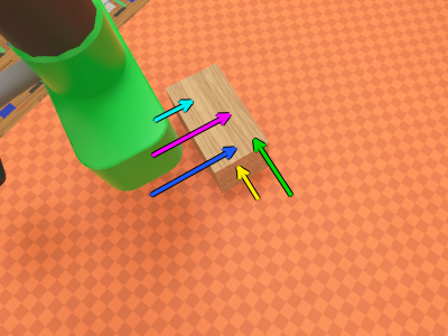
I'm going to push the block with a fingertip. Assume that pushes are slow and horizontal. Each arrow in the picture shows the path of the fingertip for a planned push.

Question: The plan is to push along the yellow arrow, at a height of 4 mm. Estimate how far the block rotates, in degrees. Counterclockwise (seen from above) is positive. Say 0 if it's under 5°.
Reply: 0
